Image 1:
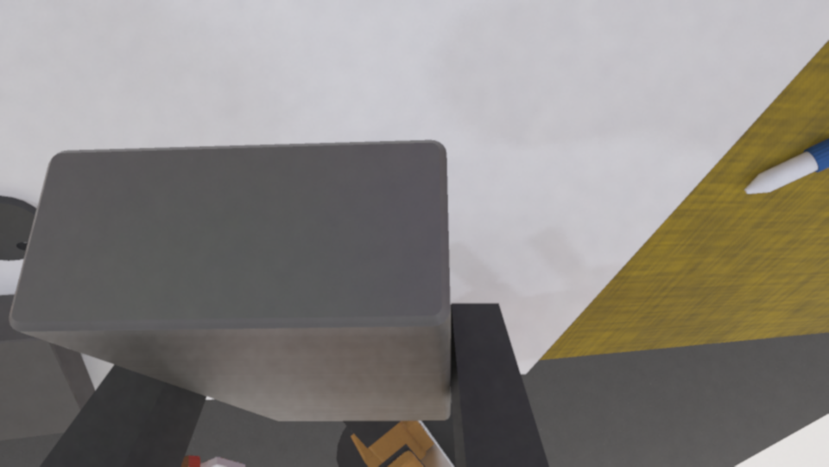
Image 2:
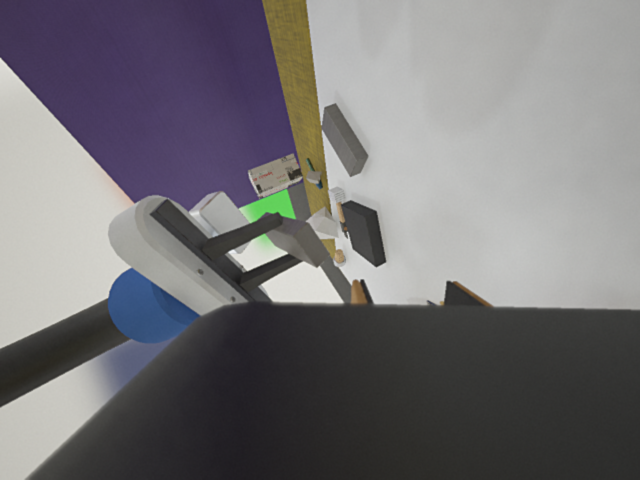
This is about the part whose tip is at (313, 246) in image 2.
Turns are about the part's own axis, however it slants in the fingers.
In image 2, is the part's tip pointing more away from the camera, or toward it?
toward
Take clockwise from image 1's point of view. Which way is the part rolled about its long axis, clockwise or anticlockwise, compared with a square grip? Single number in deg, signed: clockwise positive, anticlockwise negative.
0
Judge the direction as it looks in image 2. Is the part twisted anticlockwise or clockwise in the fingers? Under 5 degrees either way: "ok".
ok
